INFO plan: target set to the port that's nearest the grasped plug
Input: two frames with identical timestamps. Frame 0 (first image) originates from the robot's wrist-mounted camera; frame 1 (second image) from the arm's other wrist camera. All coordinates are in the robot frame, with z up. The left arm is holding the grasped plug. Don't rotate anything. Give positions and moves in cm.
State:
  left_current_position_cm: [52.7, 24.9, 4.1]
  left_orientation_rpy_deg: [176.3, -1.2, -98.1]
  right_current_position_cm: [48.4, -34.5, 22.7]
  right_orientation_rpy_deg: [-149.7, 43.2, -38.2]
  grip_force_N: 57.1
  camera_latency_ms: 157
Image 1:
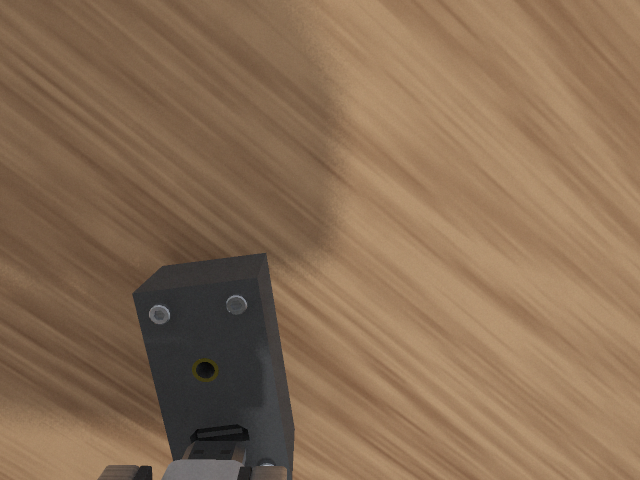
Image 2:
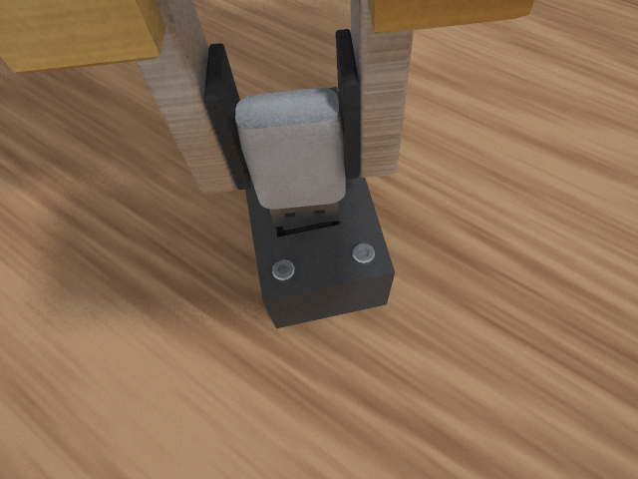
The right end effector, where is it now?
[48.4, -34.5, 22.7]

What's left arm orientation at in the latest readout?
[176.3, -1.2, -98.1]

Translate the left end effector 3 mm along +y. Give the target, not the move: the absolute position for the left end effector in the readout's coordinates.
[52.7, 25.2, 4.1]
